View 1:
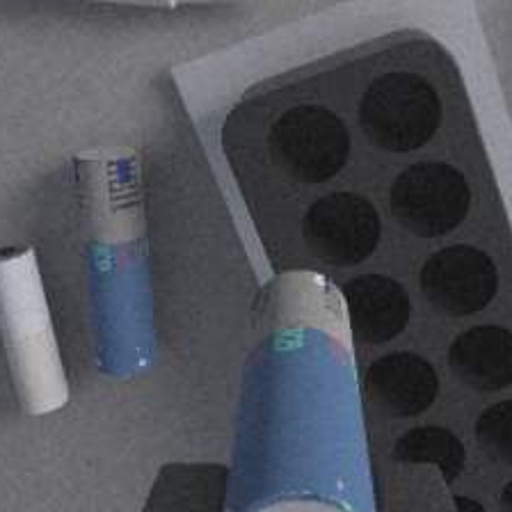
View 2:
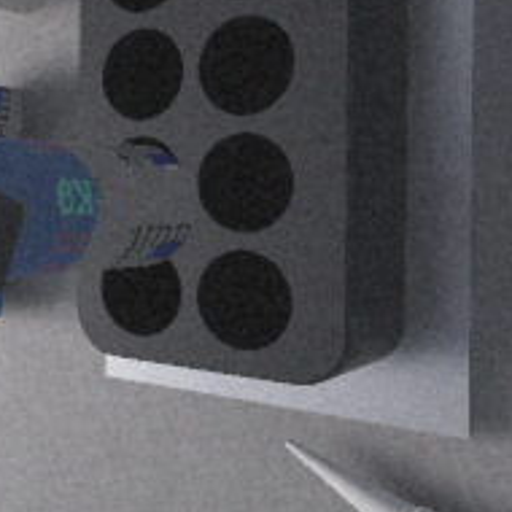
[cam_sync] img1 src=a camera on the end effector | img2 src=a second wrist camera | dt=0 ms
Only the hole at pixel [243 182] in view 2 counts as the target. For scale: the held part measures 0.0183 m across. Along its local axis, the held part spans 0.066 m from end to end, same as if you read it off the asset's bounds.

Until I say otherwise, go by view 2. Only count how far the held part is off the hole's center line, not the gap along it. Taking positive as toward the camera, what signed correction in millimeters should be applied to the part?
-7.6 mm
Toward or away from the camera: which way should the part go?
Away from the camera
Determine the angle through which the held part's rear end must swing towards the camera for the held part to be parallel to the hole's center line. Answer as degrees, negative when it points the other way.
3
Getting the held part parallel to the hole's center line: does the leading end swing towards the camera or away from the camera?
away
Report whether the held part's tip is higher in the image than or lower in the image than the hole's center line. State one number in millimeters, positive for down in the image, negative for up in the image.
3.7
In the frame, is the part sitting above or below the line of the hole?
Below
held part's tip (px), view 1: [299, 314]
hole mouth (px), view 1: [341, 229]
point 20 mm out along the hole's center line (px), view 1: [342, 259]
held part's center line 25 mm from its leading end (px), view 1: [299, 381]
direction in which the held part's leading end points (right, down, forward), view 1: [0.00, -0.25, 0.97]
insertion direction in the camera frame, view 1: [0.04, -0.27, 0.96]
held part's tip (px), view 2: [142, 205]
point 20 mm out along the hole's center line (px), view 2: [193, 182]
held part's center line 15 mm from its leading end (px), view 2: [81, 206]
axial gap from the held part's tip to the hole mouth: 50.2 mm
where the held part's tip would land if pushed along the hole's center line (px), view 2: [282, 201]
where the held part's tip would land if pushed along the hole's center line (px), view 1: [307, 227]
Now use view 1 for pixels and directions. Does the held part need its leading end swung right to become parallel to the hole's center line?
yes
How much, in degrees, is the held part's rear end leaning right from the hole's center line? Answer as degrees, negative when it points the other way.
2
